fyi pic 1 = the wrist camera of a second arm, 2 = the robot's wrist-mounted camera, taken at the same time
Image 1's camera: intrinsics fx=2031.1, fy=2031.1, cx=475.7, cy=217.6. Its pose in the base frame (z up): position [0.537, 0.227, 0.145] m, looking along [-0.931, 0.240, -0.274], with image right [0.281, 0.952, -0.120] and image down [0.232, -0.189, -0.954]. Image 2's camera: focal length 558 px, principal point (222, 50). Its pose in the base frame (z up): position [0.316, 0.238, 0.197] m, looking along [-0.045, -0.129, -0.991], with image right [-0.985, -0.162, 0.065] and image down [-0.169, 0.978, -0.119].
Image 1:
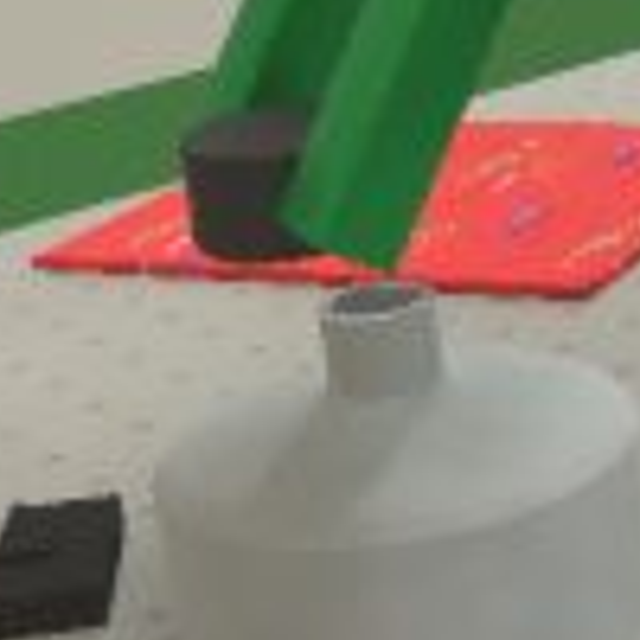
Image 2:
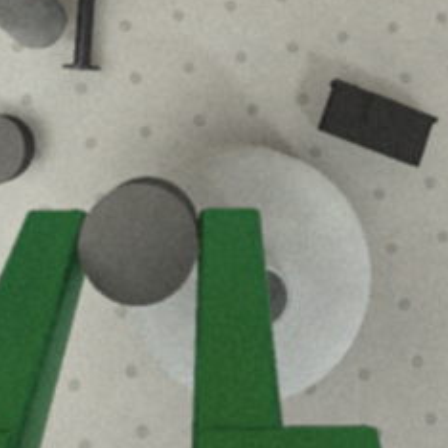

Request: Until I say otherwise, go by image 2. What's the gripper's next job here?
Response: Swing the grasped object's rear end 3° to the right, pivoting on its leading end. Shift the grasped object 25 mm to the right and 19 mm toward the bottom of the picture. Then slide it straight on.
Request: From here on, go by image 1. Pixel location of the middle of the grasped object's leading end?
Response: (286, 233)
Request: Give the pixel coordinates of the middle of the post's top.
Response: (375, 299)
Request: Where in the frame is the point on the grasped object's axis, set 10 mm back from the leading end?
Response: (275, 148)
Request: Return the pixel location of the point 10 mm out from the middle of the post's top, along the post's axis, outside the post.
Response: (364, 225)
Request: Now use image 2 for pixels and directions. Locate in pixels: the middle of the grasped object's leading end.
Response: (146, 230)
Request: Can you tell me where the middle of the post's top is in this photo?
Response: (260, 297)
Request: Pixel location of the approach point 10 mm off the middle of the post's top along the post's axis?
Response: (266, 312)
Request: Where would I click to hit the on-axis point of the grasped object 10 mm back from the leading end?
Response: (140, 241)
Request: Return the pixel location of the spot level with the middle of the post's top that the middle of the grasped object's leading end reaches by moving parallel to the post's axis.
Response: (152, 213)
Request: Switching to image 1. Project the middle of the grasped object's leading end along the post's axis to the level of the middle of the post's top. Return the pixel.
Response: (310, 389)
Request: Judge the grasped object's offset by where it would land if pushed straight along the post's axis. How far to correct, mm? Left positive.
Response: -9 mm
